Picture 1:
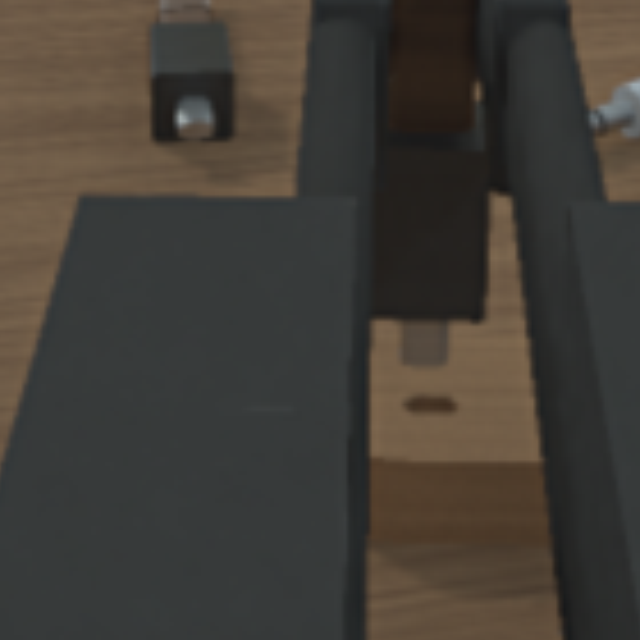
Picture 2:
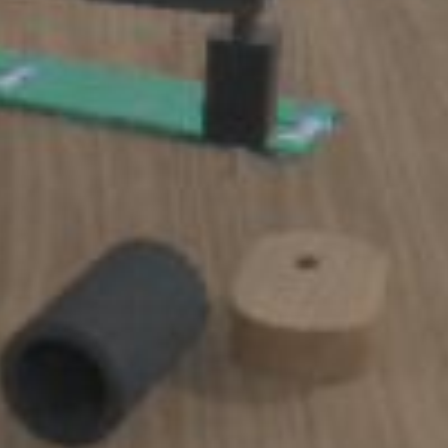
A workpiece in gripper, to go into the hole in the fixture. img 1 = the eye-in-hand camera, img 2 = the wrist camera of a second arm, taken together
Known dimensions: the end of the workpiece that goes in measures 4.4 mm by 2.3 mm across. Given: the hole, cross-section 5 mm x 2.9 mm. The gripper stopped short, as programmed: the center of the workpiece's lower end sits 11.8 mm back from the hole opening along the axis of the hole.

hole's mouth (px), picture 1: (431, 404)
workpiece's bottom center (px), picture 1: (423, 360)
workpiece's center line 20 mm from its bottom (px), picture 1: (429, 149)
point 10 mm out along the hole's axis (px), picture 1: (434, 308)
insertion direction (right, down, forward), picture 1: [-0.02, 0.96, 0.28]
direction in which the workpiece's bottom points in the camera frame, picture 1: [-0.02, 0.96, 0.28]
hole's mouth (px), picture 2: (306, 261)
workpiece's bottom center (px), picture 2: (235, 175)
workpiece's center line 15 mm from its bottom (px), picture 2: (242, 80)
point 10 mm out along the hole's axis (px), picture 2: (311, 199)
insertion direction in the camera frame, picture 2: [-0.06, 0.92, 0.38]
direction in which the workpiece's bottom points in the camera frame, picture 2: [-0.06, 0.92, 0.38]
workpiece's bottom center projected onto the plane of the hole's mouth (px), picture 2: (230, 249)
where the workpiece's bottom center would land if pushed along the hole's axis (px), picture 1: (420, 479)

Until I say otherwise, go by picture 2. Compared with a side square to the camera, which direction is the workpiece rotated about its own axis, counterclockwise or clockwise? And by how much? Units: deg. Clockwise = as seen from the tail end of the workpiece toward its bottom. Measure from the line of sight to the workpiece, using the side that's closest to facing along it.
Can't tell exactly from this view: probably between 36° clockwise and 35° counterclockwise. A closer look or another angle would help.

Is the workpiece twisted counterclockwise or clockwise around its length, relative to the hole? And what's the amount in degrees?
Can't tell exactly from this view: probably between 24° clockwise and 12° counterclockwise. A closer look or another angle would help.

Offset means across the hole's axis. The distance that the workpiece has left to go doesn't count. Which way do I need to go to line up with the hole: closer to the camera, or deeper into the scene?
Closer to the camera.

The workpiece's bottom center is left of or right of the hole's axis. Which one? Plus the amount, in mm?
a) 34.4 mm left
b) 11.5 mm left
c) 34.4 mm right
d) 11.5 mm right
b

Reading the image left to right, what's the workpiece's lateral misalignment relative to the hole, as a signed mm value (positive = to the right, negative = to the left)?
-11.5 mm

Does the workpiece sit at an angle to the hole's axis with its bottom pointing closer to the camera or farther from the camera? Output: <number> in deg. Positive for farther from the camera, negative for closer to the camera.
0
